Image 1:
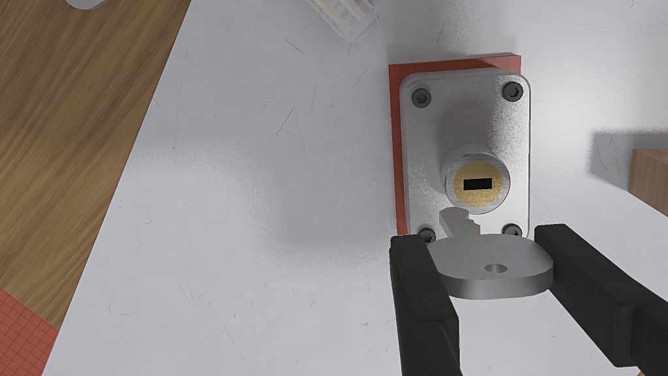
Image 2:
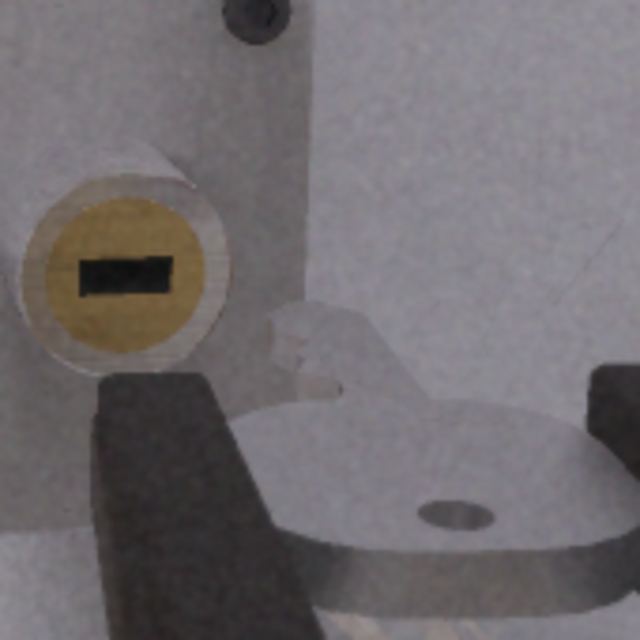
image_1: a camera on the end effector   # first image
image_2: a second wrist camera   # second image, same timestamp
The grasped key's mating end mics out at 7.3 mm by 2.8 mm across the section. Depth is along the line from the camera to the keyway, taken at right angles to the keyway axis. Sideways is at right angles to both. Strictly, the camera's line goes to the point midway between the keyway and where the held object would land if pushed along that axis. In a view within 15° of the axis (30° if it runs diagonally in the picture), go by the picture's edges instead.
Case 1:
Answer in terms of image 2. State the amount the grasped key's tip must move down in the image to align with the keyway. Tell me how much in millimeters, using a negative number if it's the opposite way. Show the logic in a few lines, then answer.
Tip at (303, 320), keyway at (125, 276)
Gap along the axis ≈ 18.7 mm
Pushed straight in, it lands at (239, 250)
Its miss has a component of 23.1 px up in the image
Scale that way ≈ 11.74 px/mm
Offset = 23.1 / 11.74 = 2.0 mm
=> +2.0
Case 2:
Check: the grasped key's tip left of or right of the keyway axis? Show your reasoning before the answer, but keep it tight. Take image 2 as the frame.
Tip at (303, 320), keyway at (125, 276)
Gap along the axis ≈ 18.7 mm
Pushed straight in, it lands at (239, 250)
Its miss has a component of 112.9 px right
Scale that way ≈ 12.04 px/mm
Offset = 112.9 / 12.04 = 9.4 mm
=> Right
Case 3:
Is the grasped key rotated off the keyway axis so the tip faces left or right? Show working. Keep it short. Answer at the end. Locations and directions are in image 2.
Tip at (303, 320)
30 mm back along its center line: (408, 478)
If it were straight, that would be at (448, 478)
The difference has a component of 39.6 px left
At about 16.92 px/mm, that's 39.6 / 16.92 = 2.3 mm
Its tail end leans asin(2.3 / 30) = 4° that way, so its tip points right
=> Right
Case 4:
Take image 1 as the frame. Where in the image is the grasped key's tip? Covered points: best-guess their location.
(451, 212)
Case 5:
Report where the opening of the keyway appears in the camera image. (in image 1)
(477, 184)
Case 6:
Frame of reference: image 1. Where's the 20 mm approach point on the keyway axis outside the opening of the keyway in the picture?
(491, 204)
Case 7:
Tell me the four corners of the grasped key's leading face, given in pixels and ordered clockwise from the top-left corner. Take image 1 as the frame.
(447, 207), (455, 206), (456, 217), (447, 217)
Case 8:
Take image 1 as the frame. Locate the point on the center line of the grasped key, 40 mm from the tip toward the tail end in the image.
(496, 279)
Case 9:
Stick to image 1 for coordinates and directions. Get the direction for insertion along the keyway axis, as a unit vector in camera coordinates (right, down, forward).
[0.08, -0.26, 0.96]
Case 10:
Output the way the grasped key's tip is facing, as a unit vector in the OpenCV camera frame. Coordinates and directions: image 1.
[0.00, -0.26, 0.97]
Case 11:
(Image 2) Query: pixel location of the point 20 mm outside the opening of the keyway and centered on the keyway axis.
(178, 354)
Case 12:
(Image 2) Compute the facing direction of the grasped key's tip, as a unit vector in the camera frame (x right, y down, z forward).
[0.00, -0.26, 0.97]
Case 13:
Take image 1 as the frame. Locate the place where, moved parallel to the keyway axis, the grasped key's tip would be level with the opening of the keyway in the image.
(443, 192)
